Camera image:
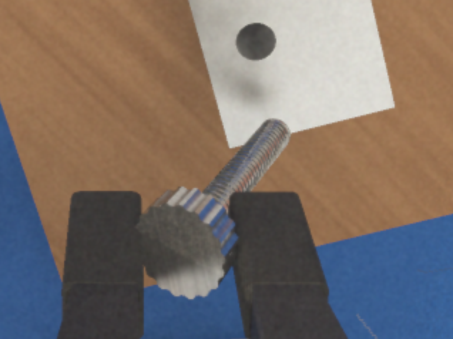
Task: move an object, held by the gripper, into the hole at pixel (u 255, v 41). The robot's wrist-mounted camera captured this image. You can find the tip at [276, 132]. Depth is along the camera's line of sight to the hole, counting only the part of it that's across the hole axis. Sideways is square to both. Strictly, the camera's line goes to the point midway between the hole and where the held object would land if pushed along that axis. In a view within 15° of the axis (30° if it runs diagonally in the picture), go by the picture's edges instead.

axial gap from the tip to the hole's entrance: 6.1 mm
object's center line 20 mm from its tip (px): [230, 187]
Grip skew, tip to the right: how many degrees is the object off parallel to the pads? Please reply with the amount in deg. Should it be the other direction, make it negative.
28
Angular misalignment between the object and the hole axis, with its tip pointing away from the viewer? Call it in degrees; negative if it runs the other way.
14
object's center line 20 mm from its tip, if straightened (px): [301, 204]
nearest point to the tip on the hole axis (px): [261, 57]
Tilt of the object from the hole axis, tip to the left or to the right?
right
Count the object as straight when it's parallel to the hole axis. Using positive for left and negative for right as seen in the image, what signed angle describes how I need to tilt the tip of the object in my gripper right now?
25°
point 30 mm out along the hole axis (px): [291, 132]
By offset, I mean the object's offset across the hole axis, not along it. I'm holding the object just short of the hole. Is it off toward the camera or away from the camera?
It's off away from the camera.
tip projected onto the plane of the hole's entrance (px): [269, 114]
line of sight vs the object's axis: 29 degrees
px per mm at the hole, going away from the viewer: 5.8
